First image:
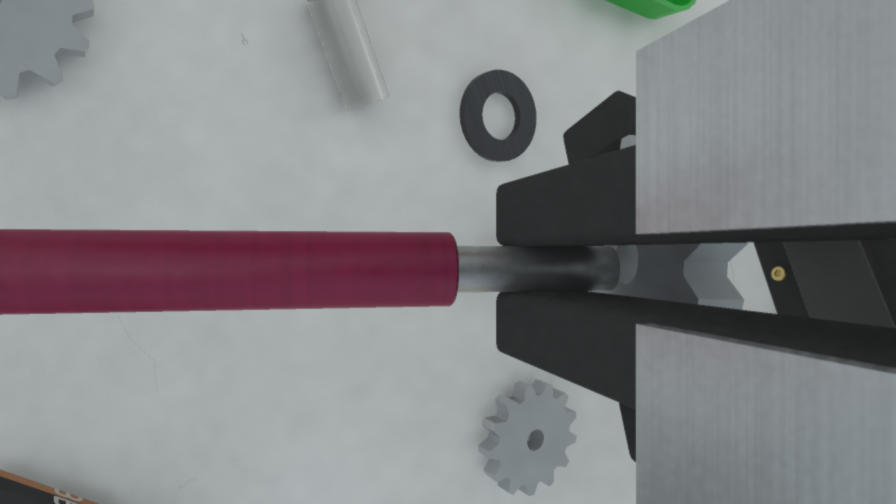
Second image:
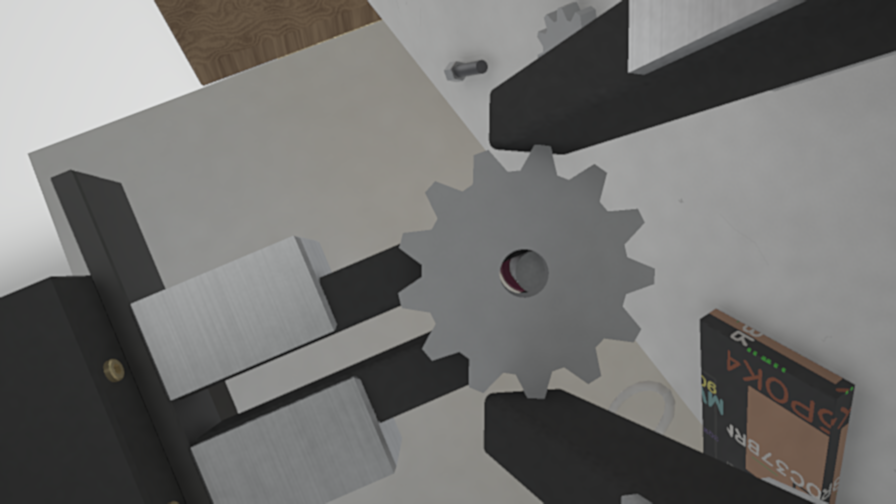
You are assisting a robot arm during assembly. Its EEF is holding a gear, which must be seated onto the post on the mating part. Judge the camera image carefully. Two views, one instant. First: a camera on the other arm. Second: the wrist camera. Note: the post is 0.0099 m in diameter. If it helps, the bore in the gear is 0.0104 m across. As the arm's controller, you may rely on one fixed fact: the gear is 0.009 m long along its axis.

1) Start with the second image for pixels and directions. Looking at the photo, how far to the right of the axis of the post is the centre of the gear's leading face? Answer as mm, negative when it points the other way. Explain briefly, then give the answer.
Leading end at (521, 270), post at (536, 272)
Gap along the axis ≈ 2.3 mm
Pushed straight on, it lands at (521, 269)
Its miss has a component of 15.8 px left
Scale that way ≈ 4.37 px/mm
Offset = 15.8 / 4.37 = 3.6 mm
=> -3.6

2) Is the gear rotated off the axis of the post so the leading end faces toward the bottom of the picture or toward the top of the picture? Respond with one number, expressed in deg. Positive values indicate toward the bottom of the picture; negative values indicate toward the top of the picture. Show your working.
Leading end at (521, 270)
10 mm back along its center line: (524, 273)
If it were straight, that would be at (524, 272)
The difference has a component of 1.3 px toward the bottom of the picture
At about 4.76 px/mm, that's 1.3 / 4.76 = 0.3 mm
Its rear end leans asin(0.3 / 10) = 2° that way, so its leading end points toward the top of the picture
=> -2

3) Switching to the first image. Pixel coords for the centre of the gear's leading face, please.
(626, 259)

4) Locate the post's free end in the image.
(609, 268)

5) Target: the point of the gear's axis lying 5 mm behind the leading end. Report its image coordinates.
(647, 260)

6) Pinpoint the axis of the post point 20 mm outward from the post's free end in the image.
(690, 267)

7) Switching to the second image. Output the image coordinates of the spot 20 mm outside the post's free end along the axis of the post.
(545, 277)

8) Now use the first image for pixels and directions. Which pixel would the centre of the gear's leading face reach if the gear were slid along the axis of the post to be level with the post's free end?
(616, 259)

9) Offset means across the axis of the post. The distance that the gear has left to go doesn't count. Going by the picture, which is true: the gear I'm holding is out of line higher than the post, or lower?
higher

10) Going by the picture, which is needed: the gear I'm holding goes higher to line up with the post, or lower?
lower
